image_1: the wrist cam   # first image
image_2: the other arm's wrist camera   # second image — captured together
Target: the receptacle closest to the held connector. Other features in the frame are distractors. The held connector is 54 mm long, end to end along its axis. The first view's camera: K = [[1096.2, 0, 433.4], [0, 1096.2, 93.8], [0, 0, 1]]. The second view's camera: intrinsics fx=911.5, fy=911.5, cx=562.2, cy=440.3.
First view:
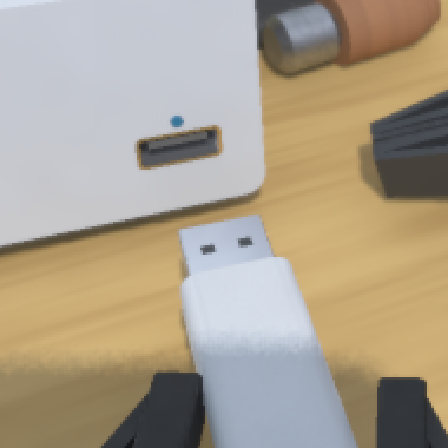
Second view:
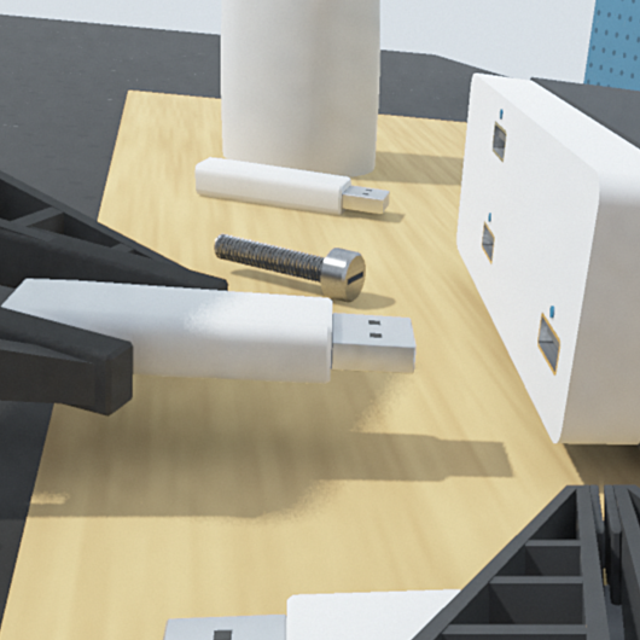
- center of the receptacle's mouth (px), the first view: (179, 147)
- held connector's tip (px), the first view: (220, 232)
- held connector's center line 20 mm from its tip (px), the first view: (248, 326)
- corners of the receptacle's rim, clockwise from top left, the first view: (138, 142), (216, 127), (219, 152), (142, 167)
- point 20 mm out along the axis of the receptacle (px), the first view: (205, 224)
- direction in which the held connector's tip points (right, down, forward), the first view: [-0.34, -0.53, 0.78]
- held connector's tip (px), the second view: (412, 345)
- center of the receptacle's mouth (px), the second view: (548, 343)
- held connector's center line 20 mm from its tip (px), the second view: (274, 337)
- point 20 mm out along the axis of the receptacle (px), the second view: (423, 337)
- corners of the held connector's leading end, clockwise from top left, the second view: (410, 317), (416, 346), (414, 374), (408, 344)
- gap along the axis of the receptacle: 21.8 mm
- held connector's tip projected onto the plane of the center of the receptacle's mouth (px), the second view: (550, 351)
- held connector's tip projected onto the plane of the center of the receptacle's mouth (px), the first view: (191, 148)

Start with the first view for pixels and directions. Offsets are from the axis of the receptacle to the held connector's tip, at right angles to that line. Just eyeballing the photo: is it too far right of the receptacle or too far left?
It's too far right.

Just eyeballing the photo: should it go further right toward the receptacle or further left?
It should go further left.

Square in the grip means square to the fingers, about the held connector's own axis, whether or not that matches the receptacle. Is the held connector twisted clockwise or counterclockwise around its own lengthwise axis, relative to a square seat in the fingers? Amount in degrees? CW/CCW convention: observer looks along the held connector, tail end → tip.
1° counterclockwise

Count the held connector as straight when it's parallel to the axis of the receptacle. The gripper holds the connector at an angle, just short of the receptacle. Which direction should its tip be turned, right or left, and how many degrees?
Left, 2 degrees

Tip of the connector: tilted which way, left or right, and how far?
2° to the right

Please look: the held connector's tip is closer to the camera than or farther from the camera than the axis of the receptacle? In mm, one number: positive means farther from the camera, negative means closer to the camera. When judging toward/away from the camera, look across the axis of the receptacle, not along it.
1.0
